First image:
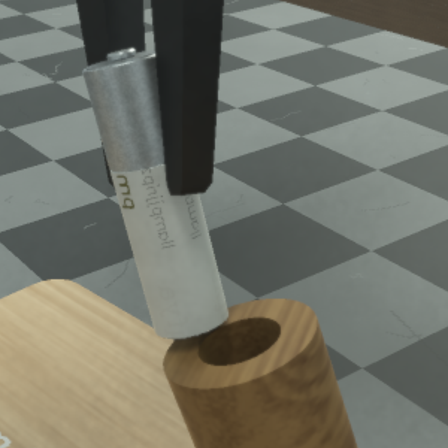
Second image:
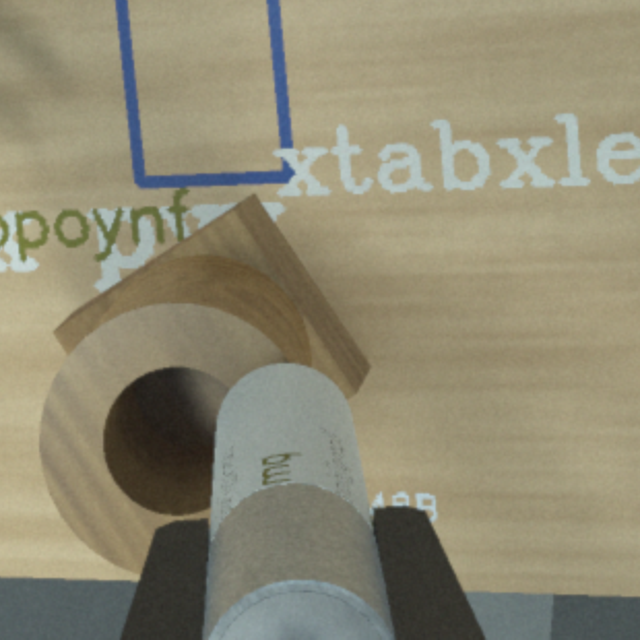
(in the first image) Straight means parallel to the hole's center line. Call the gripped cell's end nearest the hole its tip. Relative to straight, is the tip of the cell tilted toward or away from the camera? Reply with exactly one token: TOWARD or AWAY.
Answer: TOWARD
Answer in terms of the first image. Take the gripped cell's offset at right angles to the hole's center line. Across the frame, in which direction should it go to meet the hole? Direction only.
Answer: right
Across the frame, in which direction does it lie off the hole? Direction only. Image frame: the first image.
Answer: left
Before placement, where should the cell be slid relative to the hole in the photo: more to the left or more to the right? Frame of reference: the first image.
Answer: It should be slid more to the right.
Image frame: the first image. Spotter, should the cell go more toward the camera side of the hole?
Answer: Yes
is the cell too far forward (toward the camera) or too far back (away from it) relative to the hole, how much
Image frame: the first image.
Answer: too far back, 9 mm
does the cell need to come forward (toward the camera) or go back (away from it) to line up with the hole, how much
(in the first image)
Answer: forward, 9 mm
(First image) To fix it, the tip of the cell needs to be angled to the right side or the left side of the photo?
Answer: It needs to be angled to the right side.
